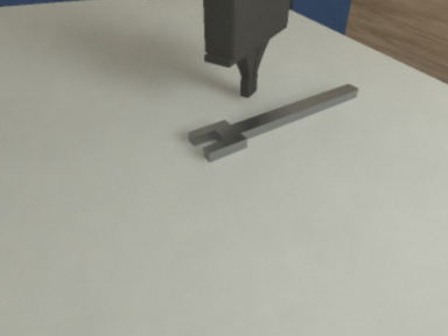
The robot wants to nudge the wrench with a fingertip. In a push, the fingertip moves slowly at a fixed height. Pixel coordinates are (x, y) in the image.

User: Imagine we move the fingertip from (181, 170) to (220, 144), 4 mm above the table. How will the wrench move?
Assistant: It slides along with almost no turn.
